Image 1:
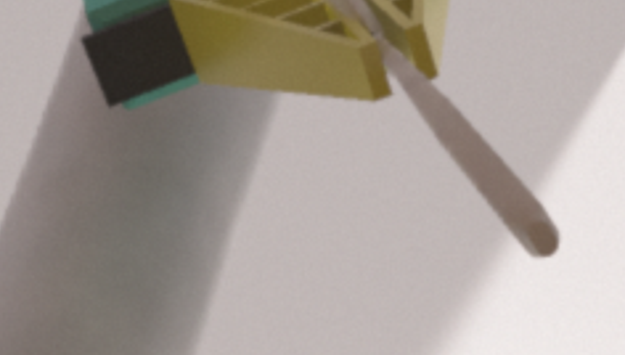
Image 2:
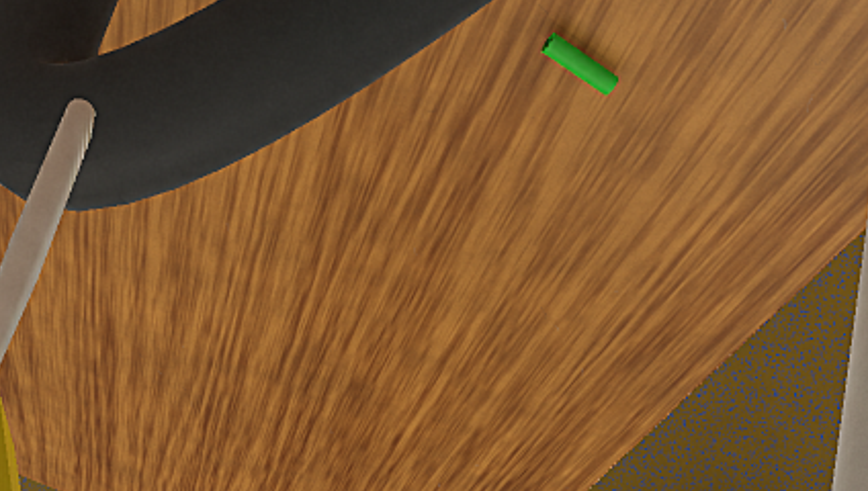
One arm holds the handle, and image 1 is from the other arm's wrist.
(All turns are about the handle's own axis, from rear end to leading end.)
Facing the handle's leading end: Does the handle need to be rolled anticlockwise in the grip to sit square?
No
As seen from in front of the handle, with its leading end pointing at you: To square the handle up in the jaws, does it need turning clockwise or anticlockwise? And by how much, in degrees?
17° clockwise
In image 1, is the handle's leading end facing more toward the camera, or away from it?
Toward
